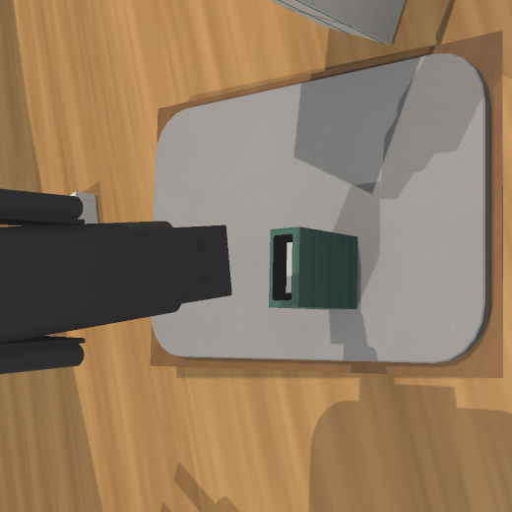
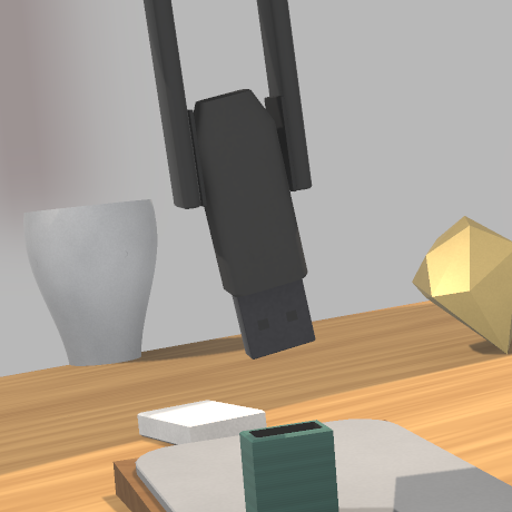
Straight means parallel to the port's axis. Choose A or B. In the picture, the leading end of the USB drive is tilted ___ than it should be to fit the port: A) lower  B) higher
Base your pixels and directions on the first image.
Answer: B
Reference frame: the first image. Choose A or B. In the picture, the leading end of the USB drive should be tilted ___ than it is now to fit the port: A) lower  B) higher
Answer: A
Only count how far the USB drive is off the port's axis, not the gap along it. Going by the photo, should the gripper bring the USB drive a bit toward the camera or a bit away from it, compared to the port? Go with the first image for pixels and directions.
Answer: A bit away from the camera, 1.0 mm.
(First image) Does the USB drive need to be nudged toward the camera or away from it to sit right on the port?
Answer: Away from it
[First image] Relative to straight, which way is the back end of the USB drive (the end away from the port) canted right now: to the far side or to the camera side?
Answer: Camera side
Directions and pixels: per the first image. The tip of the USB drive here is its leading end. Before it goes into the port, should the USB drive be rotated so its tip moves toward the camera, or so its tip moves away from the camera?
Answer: It should be rotated so its tip moves toward the camera.
